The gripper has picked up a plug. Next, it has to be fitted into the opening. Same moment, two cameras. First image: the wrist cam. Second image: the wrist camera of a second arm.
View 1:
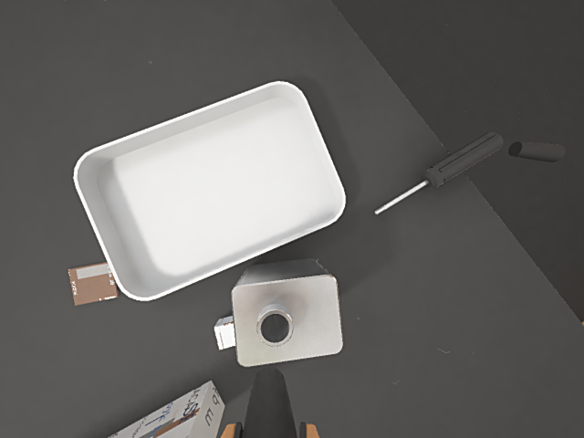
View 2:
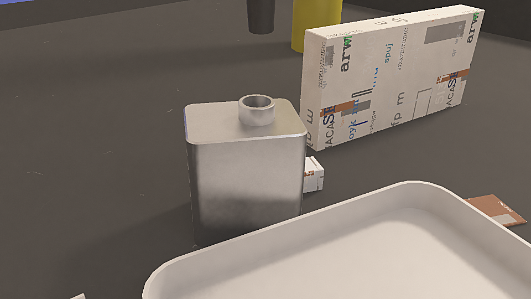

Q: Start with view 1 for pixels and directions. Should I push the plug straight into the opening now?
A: No. Tilt the plug's back end 6° away from the viewer, pivoting on its tip. Move the plug 2.4 mm to the right and 5.9 mm toward the viewer. Then slide it straight in.
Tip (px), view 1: [268, 384]
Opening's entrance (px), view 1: [275, 328]
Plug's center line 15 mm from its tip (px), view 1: [269, 409]
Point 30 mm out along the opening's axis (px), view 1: [275, 358]
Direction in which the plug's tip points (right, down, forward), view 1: [-0.10, 0.12, 0.99]
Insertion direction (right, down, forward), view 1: [-0.07, 0.02, 1.00]
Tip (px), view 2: [261, 29]
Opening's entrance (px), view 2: [256, 101]
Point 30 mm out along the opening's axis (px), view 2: [257, 49]
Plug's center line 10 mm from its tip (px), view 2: [261, 11]
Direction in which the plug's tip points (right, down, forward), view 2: [0.00, 0.81, 0.59]
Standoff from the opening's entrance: 38.5 mm
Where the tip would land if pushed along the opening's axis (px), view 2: [260, 97]
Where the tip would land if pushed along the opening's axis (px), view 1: [270, 338]
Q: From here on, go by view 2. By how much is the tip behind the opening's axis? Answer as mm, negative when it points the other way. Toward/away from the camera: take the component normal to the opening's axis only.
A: 6.0
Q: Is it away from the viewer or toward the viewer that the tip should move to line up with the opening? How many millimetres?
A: Toward, 6.0 mm
